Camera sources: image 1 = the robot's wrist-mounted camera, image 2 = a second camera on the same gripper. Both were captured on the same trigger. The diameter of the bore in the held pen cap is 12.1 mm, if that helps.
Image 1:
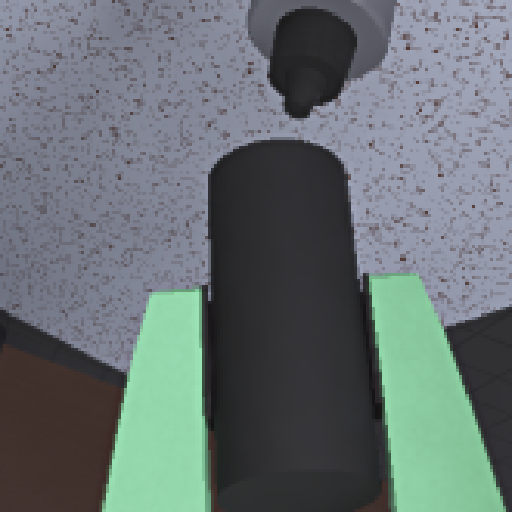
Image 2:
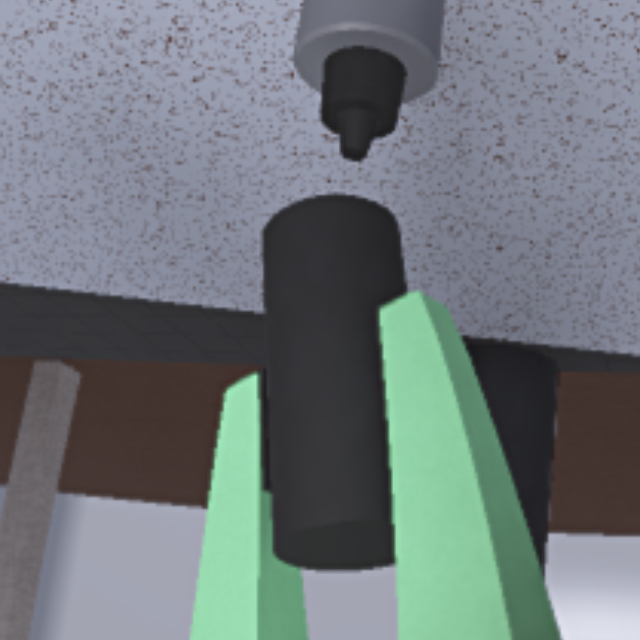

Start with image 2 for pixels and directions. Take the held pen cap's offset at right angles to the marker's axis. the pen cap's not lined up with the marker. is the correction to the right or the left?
to the right
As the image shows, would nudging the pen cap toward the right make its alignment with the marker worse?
No
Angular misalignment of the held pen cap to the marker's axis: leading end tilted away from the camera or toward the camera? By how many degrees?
12° away
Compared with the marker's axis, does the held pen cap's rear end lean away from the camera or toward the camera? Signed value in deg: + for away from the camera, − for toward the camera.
-12
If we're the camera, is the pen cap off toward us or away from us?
toward us
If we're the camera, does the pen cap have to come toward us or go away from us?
away from us
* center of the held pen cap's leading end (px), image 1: [277, 179]
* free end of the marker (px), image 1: [297, 111]
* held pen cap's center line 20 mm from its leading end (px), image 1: [288, 338]
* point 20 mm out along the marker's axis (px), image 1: [261, 251]
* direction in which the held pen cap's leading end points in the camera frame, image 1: [-0.05, -0.84, 0.54]
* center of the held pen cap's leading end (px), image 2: [330, 234]
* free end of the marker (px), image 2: [353, 154]
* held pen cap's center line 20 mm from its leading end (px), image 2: [343, 390]
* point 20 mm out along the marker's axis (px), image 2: [332, 308]
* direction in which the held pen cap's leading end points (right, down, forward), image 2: [-0.05, -0.84, 0.54]
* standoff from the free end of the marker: 11.6 mm
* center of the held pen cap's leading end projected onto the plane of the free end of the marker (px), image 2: [343, 147]
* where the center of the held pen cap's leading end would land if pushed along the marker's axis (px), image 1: [297, 101]
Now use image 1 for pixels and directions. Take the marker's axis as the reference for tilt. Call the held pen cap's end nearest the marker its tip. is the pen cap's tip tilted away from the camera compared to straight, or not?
yes
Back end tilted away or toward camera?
toward
